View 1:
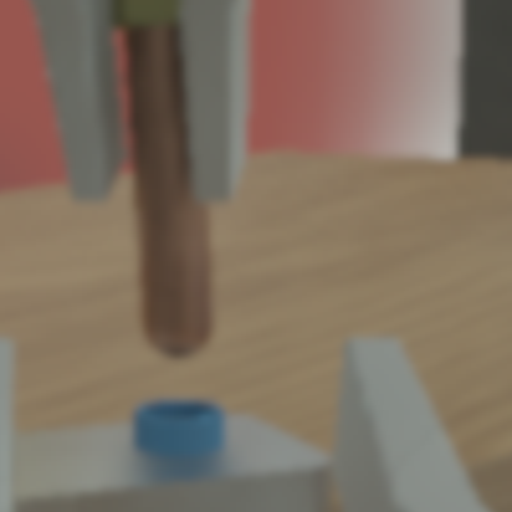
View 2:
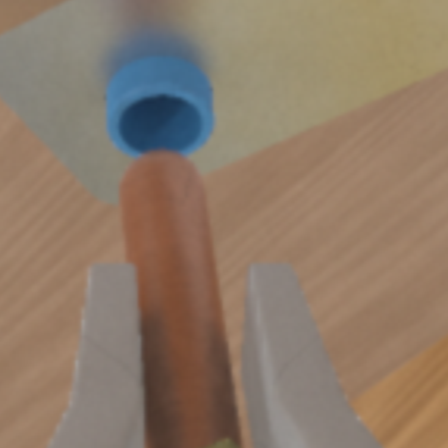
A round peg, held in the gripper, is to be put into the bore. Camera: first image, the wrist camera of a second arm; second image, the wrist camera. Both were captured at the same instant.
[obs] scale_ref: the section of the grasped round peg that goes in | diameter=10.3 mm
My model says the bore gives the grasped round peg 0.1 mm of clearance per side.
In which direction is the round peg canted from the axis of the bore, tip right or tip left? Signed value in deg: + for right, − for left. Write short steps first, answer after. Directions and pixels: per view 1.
Tip at (180, 357)
30 mm back along its center line: (167, 142)
If it were straight, that would be at (180, 142)
The difference has a component of 12.7 px left
At about 7.29 px/mm, that's 12.7 / 7.29 = 1.7 mm
Its tail end leans asin(1.7 / 30) = 3° that way, so its tip points right
Answer: 3

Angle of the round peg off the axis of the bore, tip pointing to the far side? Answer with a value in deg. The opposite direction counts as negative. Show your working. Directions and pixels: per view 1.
If it were straight, the round peg would be seen about 79° from end-on
It's seen about 81° from end-on
Its tail end leans 81 - 79 = 2° to the far side, so its tip points to the near side
Answer: -2

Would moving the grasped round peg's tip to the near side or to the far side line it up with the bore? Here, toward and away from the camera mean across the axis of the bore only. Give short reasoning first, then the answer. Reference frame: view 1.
View 1: tip at (180, 357), bore at (178, 408)
View 2: tip at (157, 161), bore at (160, 125)
Let g be the gap along the axis, d the offset away from view 1's camera, and s the offset to the right in view 1
s ≈ 0.2 mm
In view 1 it looks 7.3 mm out along the axis: 0.97 g + 0.22 d = 7.3
In view 2 it looks 4.2 mm out along the axis: 0.7 g + 0.71 d + 0.09 s = 4.2
Solving: g = 8.0 mm, d = -2.0 mm
Answer: far side

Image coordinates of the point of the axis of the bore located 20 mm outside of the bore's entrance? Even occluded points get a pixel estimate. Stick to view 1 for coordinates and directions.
(178, 270)

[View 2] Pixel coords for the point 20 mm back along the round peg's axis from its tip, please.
(174, 292)

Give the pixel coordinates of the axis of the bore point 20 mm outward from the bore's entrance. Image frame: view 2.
(165, 247)

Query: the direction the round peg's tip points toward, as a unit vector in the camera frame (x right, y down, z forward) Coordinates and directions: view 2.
[-0.06, -0.82, 0.57]

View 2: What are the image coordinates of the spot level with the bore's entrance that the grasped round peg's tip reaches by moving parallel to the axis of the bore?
(156, 115)

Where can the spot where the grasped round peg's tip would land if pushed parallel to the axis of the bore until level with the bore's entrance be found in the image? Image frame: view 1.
(180, 411)

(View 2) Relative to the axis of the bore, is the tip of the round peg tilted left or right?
left

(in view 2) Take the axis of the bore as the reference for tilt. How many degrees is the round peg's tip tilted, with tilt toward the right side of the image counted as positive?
-4°

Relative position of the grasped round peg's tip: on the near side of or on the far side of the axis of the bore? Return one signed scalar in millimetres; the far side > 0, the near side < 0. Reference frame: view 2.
-1.8
